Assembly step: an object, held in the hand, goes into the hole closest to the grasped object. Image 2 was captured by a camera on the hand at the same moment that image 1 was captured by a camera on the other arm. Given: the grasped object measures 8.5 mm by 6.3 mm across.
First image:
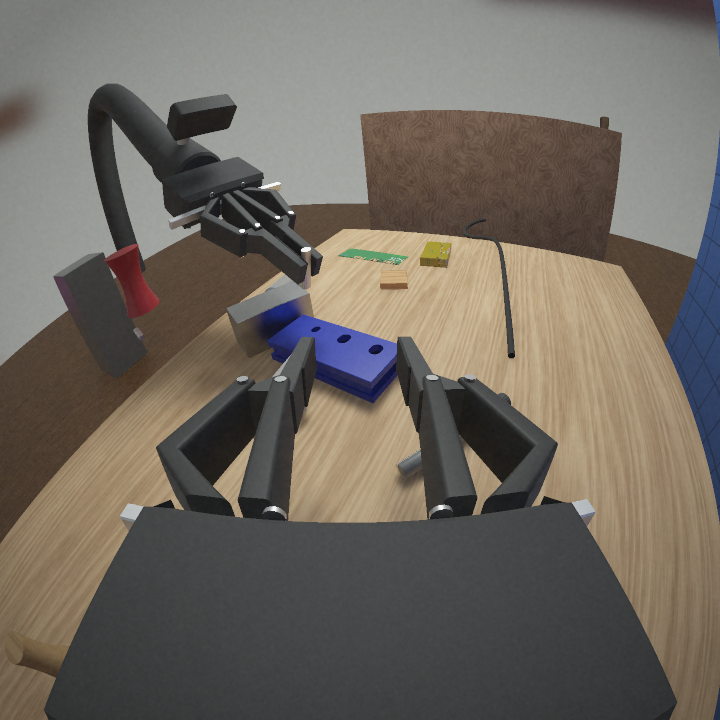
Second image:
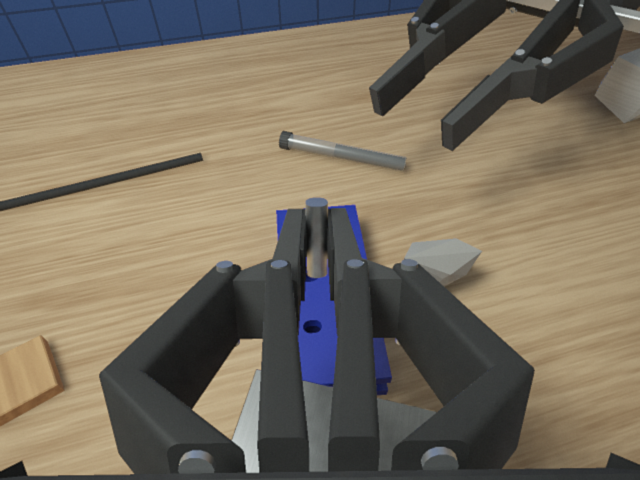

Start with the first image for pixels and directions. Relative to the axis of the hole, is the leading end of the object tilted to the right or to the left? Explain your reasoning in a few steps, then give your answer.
Leading end at [306, 286]
30 mm back along its center line: [306, 255]
If it were straight, that would be at [299, 252]
The difference has a component of 5.7 px to the right
At about 1.3 px/mm, that's 5.7 / 1.3 = 4.4 mm
Its top leans asin(4.4 / 30) = 8° that way, so its leading end points to the left
So: left
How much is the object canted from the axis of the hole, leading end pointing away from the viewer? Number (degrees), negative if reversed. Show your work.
If it were straight, the object would be seen about 65° from end-on
It's seen about 55° from end-on
Its top leans 65 - 55 = 10° toward the viewer, so its leading end points away from the viewer
So: +10
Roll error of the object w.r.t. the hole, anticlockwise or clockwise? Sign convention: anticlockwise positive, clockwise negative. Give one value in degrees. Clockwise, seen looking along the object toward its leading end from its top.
-5
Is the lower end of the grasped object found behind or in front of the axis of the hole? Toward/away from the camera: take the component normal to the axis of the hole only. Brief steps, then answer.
The first image: leading end at [306, 286], hole at [315, 329]
The second image: leading end at [317, 272], hole at [312, 326]
Let g be the gap along the axis, d the offset away from the first image's camera, and s the offset to the right in the first image
s ≈ -1.2 mm
In the first image it looks 35.8 mm out along the axis: 0.85 g + 0.53 d = 35.8
In the second image it looks 22.2 mm out along the axis: 0.48 g - 0.68 d + 0.55 s = 22.2
Solving: g = 43.8 mm, d = -2.7 mm
So: in front
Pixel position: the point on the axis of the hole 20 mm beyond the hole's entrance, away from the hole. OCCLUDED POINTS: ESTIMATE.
[312, 310]
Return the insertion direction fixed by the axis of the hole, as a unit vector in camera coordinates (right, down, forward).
[0.09, 0.78, 0.62]
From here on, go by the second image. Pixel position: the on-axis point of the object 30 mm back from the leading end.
[316, 213]
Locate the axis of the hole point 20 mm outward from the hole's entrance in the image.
[311, 305]
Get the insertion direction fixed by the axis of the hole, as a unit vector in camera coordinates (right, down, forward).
[0.00, 0.64, 0.77]
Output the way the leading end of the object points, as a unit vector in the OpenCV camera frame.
[0.00, 0.80, 0.60]
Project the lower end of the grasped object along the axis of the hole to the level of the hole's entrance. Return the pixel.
[317, 323]
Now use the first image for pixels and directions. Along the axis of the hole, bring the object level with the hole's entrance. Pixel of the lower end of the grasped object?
[314, 331]
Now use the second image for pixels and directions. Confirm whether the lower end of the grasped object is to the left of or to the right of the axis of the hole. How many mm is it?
right, 2.7 mm
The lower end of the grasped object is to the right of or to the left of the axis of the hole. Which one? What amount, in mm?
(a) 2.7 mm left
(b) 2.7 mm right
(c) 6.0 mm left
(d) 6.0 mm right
b
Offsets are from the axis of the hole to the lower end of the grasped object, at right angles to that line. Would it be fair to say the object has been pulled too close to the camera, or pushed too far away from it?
pushed
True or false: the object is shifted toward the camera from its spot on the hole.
False
